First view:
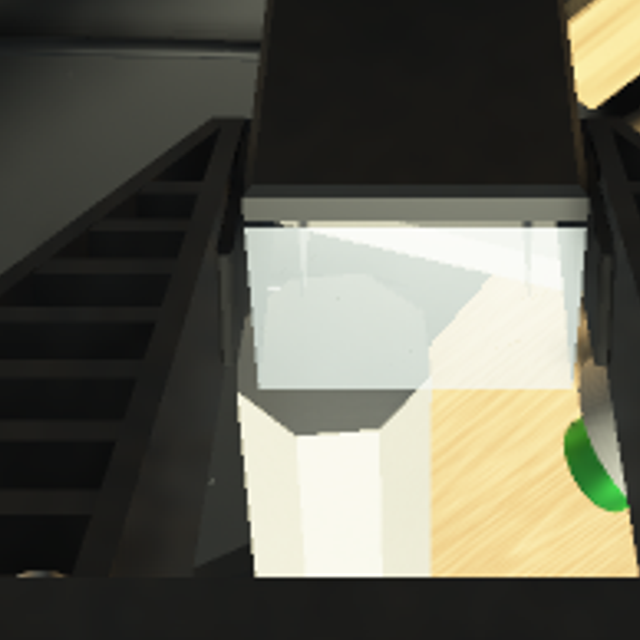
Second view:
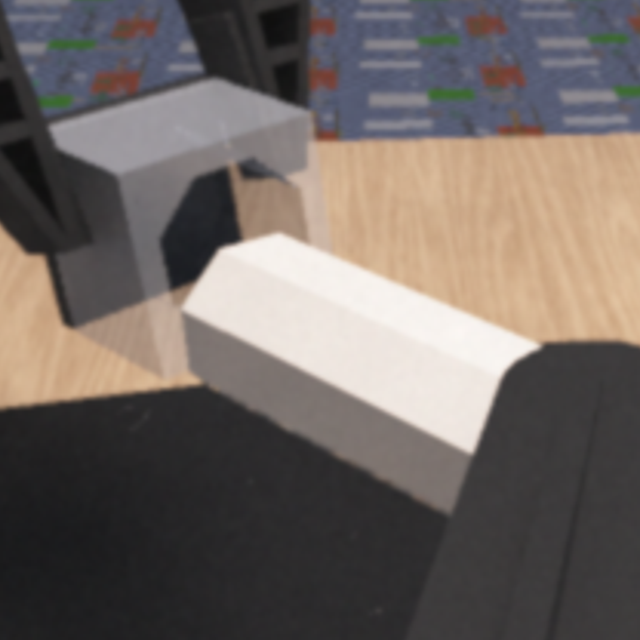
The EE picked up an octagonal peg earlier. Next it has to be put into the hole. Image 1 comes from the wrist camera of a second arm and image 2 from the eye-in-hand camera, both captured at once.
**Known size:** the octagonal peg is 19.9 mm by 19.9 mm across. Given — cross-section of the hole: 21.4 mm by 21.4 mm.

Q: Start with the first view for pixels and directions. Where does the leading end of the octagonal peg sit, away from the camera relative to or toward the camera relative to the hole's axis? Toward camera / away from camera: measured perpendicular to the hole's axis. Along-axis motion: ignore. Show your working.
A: The first view: tip at (332, 350), hole at (415, 267)
The second view: tip at (257, 318), hole at (238, 245)
Let g be the gap along the axis, d the offset away from the first view's camera, and s the offset to the right in the first view
s ≈ -8.6 mm
In the first view it looks 8.4 mm out along the axis: 0.65 g - 0.76 d - 0.03 s = 8.4
In the second view it looks 5.4 mm out along the axis: 0.62 g + 0.48 d + 0.62 s = 5.4
Solving: g = 15.4 mm, d = 2.5 mm
Final answer: Away
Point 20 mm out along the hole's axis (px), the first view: (415, 396)
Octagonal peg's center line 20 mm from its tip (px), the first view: (337, 466)
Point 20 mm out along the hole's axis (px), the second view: (335, 288)
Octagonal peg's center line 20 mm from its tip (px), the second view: (362, 369)
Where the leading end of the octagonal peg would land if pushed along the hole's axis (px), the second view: (183, 283)
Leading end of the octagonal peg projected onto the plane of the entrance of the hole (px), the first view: (328, 249)
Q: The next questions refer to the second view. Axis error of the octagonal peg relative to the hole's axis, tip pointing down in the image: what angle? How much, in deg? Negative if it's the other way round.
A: 0
